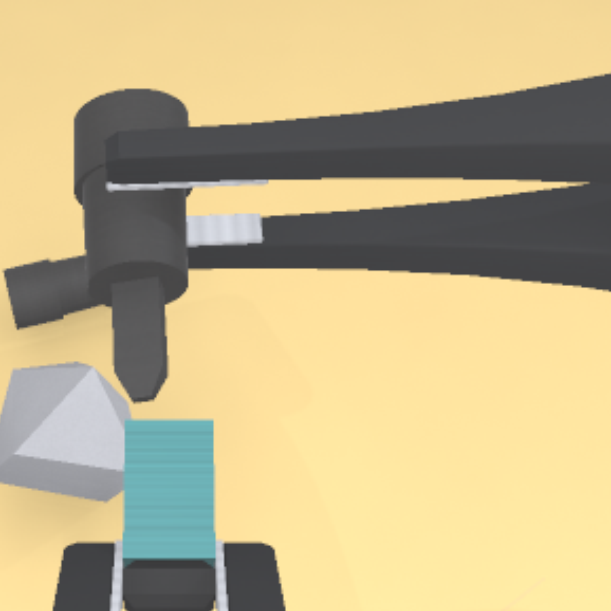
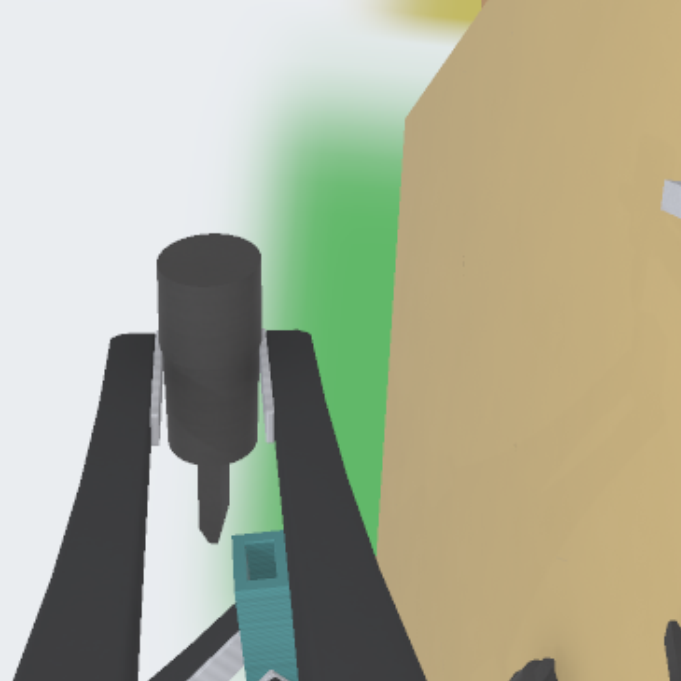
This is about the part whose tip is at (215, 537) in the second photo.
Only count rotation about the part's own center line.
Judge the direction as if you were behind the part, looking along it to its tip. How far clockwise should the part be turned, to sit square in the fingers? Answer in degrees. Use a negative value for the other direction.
-12
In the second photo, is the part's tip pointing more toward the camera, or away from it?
Away
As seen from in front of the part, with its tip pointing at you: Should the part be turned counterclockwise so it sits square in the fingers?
No
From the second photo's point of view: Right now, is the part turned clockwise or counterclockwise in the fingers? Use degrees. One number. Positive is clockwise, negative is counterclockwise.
+12
